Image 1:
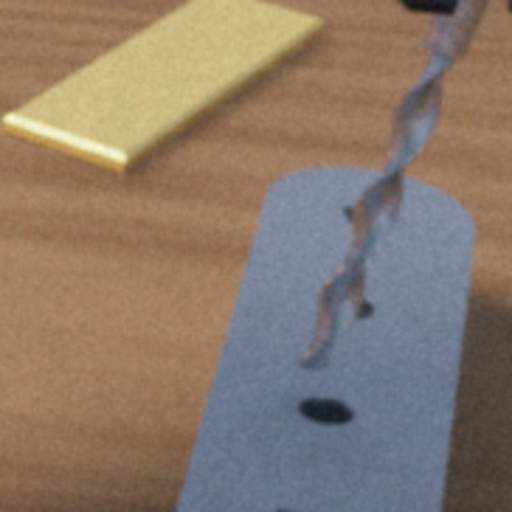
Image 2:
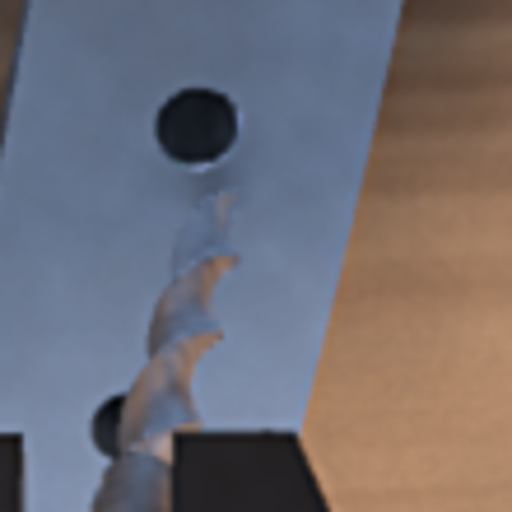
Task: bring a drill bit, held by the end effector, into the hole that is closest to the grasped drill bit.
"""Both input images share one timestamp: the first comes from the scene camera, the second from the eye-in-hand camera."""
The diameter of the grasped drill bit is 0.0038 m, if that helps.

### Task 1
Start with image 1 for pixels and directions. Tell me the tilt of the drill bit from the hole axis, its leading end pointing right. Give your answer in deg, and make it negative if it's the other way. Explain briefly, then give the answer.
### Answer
Leading end at (313, 364)
30 mm back along its center line: (431, 78)
If it were straight, that would be at (371, 69)
The difference has a component of 60.7 px right
At about 12.03 px/mm, that's 60.7 / 12.03 = 5.0 mm
Its back end leans asin(5.0 / 30) = 10° that way, so its leading end points left
Answer: -10
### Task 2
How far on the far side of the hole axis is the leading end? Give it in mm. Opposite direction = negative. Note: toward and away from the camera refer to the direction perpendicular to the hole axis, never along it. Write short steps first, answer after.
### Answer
Image 1: leading end at (313, 364), hole at (325, 409)
Image 2: leading end at (219, 205), hole at (197, 128)
Let g be the gap along the axis, d the offset away from image 1's camera, and s the offset to the right in image 1
s ≈ -1.9 mm
In image 1 it looks 3.8 mm out along the axis: 0.86 g + 0.51 d = 3.8
In image 2 it looks 4.8 mm out along the axis: 0.34 g + 0.88 d - 0.34 s = 4.8
Solving: g = 2.1 mm, d = 3.9 mm
Answer: 3.9
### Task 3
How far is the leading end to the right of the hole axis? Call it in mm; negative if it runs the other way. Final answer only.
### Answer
-1.9
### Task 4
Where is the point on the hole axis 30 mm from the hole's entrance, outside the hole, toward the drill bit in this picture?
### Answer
(385, 113)
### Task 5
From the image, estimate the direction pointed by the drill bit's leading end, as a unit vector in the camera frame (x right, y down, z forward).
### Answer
[-0.20, 0.85, 0.49]
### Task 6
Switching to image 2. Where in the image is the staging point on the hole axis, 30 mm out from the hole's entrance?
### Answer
(241, 351)
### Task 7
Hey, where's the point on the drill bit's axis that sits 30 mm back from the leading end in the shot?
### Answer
(152, 457)
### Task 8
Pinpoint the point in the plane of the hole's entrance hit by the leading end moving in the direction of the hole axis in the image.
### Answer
(216, 191)
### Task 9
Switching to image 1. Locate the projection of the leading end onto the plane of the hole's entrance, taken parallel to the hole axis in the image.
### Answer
(308, 385)
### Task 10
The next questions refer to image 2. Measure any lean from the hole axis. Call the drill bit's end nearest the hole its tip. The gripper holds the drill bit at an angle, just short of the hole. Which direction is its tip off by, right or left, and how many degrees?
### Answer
Right, 10 degrees
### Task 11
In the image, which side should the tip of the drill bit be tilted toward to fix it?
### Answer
Left
